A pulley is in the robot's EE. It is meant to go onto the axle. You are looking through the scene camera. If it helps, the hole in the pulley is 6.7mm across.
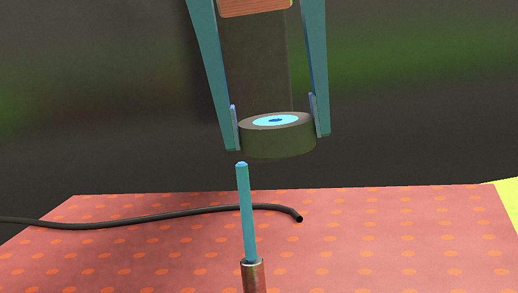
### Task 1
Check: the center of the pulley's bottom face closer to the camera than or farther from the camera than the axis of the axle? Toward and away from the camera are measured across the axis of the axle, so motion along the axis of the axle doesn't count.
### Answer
Closer
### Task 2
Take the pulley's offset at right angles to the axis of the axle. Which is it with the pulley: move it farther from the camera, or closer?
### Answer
Move it farther from the camera, 12.7 mm.
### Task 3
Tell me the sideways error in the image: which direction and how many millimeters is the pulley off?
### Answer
Right, 18.9 mm
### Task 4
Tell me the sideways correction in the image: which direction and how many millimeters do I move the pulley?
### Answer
Left, 18.9 mm
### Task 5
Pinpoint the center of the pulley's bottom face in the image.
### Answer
(278, 149)
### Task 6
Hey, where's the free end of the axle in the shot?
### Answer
(241, 162)
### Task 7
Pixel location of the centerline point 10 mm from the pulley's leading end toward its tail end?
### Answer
(276, 128)
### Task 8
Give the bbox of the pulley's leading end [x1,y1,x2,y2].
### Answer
[241, 139, 315, 159]
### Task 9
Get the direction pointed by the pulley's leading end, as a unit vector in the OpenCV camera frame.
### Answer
[0.11, 0.96, 0.25]
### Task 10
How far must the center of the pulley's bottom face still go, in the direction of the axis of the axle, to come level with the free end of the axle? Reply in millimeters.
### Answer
8.3 mm
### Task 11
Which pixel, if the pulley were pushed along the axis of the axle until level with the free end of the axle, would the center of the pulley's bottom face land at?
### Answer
(279, 165)
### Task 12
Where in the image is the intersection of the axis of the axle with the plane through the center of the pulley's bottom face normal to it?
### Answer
(239, 146)
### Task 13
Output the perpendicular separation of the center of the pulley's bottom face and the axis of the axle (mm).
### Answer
22.8 mm
